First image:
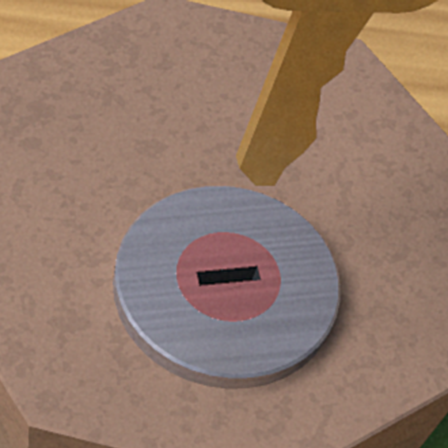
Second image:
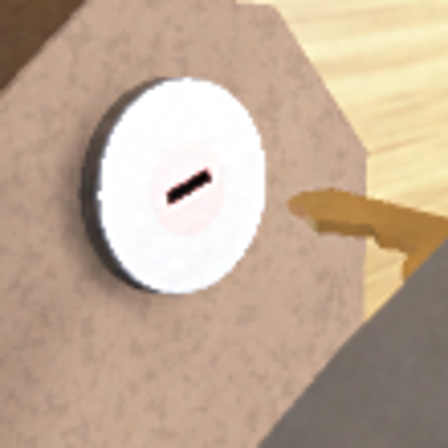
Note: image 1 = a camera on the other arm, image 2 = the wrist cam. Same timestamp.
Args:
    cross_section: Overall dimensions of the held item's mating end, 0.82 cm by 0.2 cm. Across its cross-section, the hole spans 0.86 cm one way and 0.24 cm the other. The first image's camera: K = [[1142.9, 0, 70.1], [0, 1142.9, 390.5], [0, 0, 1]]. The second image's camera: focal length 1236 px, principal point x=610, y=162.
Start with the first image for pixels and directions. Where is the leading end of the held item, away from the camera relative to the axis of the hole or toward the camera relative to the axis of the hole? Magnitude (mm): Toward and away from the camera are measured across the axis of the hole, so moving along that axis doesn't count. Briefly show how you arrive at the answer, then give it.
The first image: tip at x=263, y=179, hole at x=228, y=276
The second image: tip at x=295, y=203, hole at x=189, y=186
Let g be the gap along the axis, d the offset away from the first image's camera, and s the offset to the right in the first image
s ≈ 0.4 mm
In the first image it looks 12.1 mm out along the axis: 0.56 g + 0.83 d = 12.1
In the second image it looks 1.0 mm across the axis (down is positive): 1.0 d + 0.04 s = 1.0
Solving: g = 20.1 mm, d = 1.0 mm
=> away, 1.0 mm
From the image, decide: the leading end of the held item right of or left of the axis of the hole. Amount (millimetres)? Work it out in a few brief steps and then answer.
Tip at x=263, y=179, hole at x=228, y=276
Gap along the axis ≈ 20.1 mm
Pushed straight in, it lands at x=233, y=270
Its miss has a component of 3.3 px right
Scale that way ≈ 7.43 px/mm
Offset = 3.3 / 7.43 = 0.4 mm
=> right, 0.4 mm
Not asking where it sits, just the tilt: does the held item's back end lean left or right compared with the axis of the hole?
right
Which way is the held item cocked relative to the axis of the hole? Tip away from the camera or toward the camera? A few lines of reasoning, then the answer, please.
If it were straight, the held item would be seen about 39° from end-on
It's seen about 46° from end-on
Its back end leans 46 - 39 = 7° away from the camera, so its tip points toward the camera
=> toward
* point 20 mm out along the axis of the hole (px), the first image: x=257, y=185
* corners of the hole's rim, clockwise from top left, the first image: x=195, y=271, x=257, y=265, x=261, y=280, x=199, y=286
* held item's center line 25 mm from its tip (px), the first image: x=335, y=11
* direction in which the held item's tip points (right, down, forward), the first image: [-0.15, 0.53, 0.84]
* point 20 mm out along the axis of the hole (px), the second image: x=297, y=195
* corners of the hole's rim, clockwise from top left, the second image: x=164, y=191, x=208, y=166, x=212, y=181, x=169, y=207
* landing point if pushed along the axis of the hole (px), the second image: x=186, y=193
